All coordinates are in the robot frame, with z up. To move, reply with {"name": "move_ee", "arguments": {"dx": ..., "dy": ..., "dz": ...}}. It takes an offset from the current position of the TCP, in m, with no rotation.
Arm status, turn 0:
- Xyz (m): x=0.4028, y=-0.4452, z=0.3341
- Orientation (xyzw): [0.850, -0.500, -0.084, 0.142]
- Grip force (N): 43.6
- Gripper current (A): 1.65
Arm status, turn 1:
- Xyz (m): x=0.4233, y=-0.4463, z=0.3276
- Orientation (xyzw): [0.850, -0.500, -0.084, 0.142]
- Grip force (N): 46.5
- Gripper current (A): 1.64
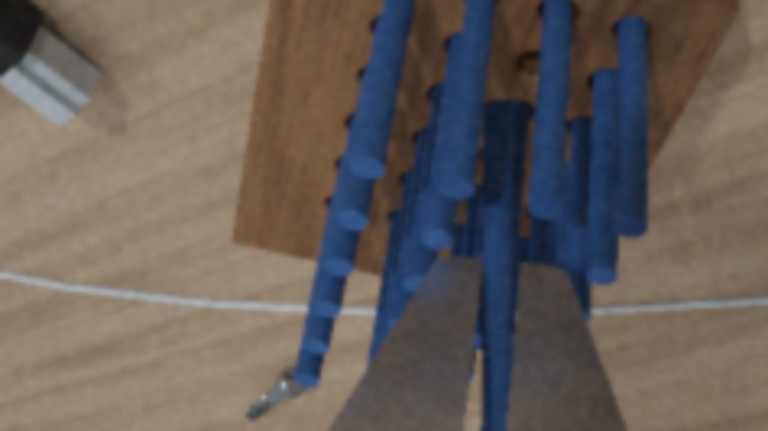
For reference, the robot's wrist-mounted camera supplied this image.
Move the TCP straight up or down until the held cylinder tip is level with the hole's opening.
{"name": "move_ee", "arguments": {"dx": 0.0000, "dy": 0.0000, "dz": -0.0087}}
